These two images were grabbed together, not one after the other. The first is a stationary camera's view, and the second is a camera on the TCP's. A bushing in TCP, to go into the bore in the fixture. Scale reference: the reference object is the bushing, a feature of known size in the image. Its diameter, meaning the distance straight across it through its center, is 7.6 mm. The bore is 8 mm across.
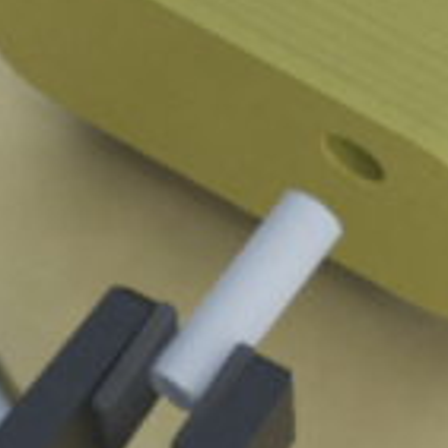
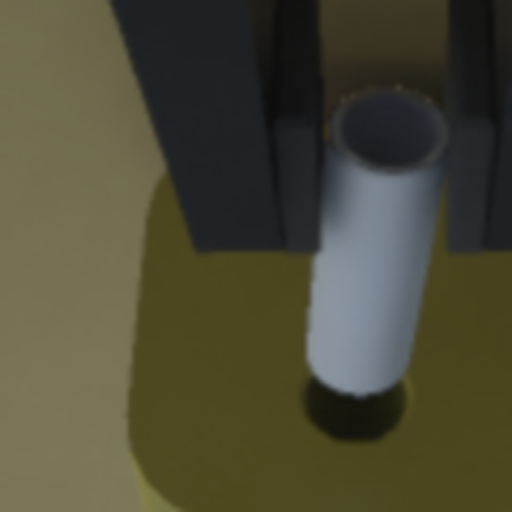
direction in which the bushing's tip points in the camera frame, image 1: [0.60, -0.69, 0.41]
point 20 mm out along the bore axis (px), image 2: (362, 262)
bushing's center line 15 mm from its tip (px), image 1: (236, 313)
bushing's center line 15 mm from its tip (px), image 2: (374, 237)
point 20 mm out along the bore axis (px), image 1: (258, 293)
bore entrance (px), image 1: (353, 160)
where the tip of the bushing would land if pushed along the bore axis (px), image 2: (355, 402)
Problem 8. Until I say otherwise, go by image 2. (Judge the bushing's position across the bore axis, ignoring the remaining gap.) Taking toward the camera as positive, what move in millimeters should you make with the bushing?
-0.7 mm
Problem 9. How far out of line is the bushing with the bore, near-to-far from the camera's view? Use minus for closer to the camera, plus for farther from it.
-0.7 mm
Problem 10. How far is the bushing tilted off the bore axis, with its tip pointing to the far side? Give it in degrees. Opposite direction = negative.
-2.3
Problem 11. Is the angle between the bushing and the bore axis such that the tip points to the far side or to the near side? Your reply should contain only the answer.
near side
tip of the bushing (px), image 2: (358, 351)
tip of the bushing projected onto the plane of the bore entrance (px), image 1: (353, 157)
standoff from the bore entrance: 8.5 mm
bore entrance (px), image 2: (356, 395)
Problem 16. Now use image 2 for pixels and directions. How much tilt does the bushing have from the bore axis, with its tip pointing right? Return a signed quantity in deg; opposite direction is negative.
-2.6
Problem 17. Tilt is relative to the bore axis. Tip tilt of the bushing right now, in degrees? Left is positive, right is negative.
+2.6°
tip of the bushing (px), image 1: (313, 213)
